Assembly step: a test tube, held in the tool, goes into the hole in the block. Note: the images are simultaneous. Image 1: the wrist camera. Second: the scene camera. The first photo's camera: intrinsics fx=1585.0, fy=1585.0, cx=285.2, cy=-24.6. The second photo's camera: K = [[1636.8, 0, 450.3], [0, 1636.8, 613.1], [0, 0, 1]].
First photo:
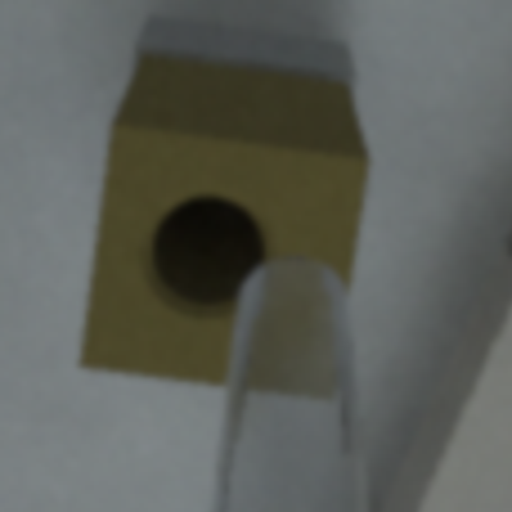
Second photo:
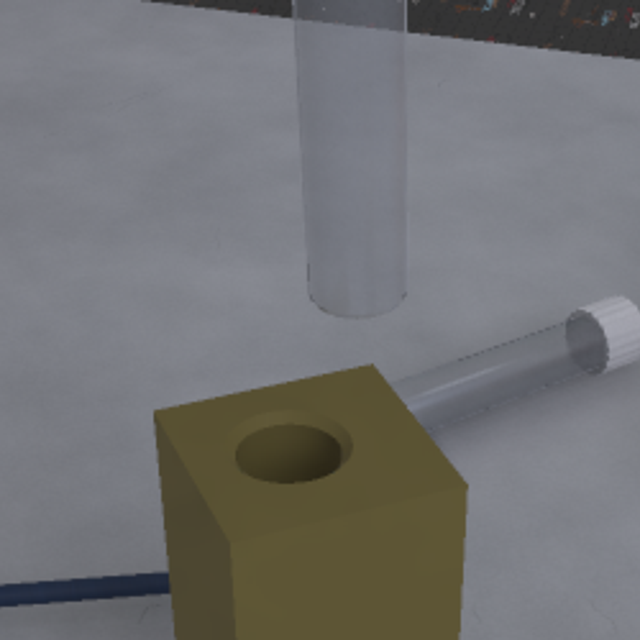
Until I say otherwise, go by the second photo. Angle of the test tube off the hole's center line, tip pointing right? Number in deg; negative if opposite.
1

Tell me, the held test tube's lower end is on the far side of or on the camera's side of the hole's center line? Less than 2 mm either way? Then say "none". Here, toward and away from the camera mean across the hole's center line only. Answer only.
Far side

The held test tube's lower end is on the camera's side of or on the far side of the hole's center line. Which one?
Far side

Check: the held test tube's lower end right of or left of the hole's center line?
Right

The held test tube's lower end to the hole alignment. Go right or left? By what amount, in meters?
0.0088 m left
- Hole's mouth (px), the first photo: x=207, y=253
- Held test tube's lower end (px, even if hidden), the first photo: x=294, y=308
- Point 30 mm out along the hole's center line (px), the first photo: x=197, y=342
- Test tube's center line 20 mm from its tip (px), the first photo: x=292, y=378
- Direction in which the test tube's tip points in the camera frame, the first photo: [0.01, -0.12, 0.99]
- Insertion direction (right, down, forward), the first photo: [-0.01, -0.12, 0.99]
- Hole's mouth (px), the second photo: x=288, y=445
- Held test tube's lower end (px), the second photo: x=357, y=295
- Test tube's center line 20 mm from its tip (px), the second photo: x=353, y=140
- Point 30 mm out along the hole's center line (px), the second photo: x=281, y=229
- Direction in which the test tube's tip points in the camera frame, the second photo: [-0.01, 0.75, 0.66]
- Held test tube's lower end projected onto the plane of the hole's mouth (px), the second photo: x=357, y=425
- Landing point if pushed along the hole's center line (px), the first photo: x=291, y=256

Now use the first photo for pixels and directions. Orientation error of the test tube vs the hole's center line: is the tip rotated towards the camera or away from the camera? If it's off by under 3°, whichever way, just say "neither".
neither
